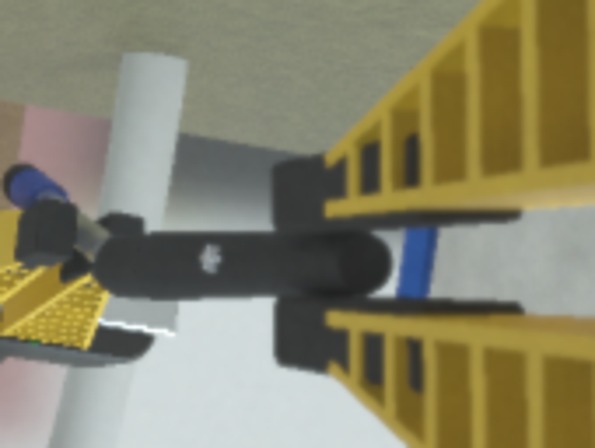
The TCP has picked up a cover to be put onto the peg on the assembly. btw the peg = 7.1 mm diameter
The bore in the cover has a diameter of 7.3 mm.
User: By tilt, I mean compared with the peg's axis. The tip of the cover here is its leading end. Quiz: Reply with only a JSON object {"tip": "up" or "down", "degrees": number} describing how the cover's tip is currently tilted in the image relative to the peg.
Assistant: {"tip": "down", "degrees": 15}
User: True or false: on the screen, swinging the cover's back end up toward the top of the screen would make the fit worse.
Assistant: True
